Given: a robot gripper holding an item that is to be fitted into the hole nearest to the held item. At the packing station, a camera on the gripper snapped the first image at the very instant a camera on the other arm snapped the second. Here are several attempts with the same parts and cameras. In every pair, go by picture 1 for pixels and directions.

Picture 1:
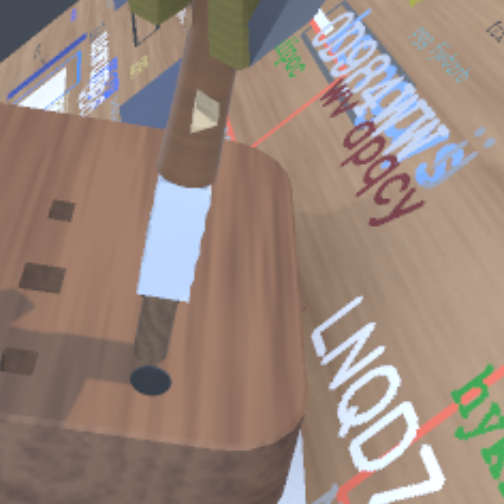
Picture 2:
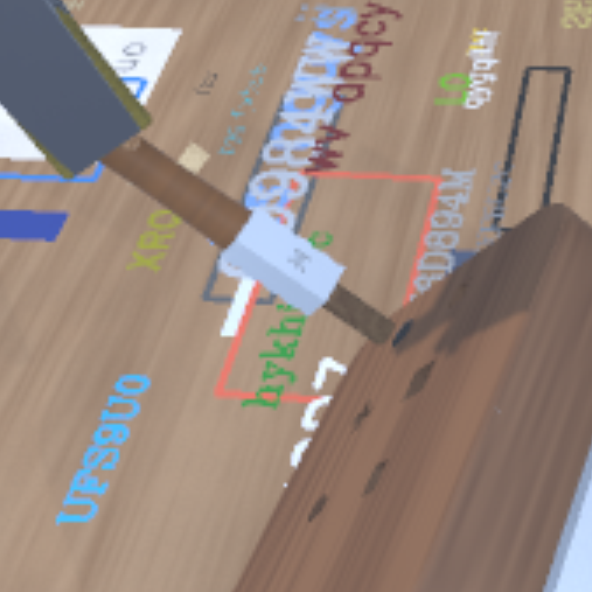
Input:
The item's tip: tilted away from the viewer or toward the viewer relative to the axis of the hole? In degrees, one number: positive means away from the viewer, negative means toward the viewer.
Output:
0
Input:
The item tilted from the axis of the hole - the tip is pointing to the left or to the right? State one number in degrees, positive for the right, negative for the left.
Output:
-1
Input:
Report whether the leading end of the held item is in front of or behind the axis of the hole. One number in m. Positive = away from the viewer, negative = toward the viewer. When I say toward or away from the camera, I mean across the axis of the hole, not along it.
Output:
+0.0025
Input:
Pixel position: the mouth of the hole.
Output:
(150, 380)
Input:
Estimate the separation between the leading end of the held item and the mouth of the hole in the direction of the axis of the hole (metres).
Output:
0.0023

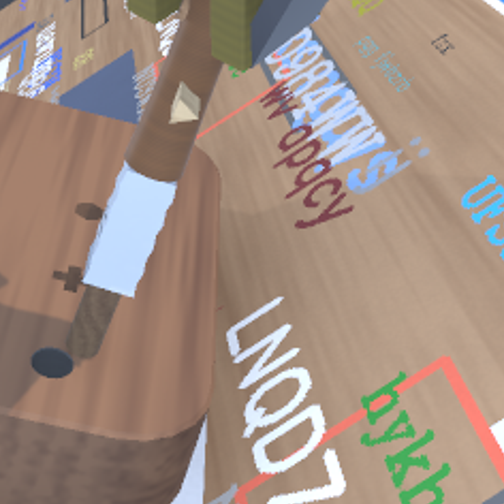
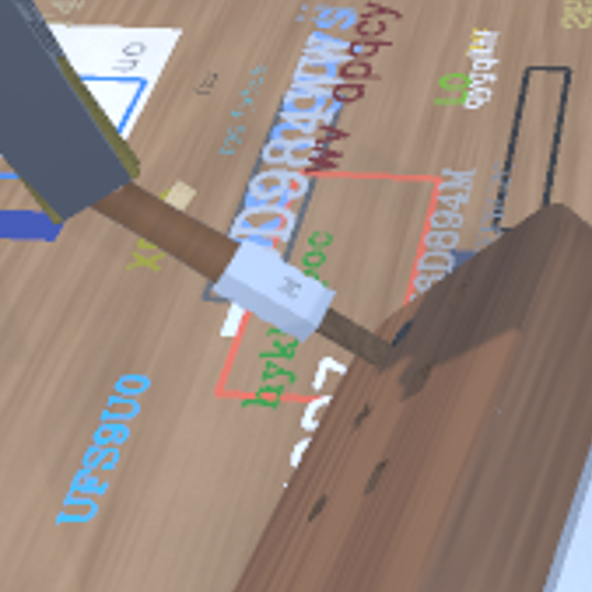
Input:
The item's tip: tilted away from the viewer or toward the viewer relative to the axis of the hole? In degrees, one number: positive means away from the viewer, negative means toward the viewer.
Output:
-1
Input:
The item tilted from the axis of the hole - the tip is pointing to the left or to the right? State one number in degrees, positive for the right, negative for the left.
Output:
-5
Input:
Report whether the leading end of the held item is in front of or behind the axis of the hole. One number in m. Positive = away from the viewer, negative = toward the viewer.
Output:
+0.0039
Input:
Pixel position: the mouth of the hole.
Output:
(52, 362)
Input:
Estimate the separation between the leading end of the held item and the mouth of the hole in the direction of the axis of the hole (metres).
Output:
0.0003
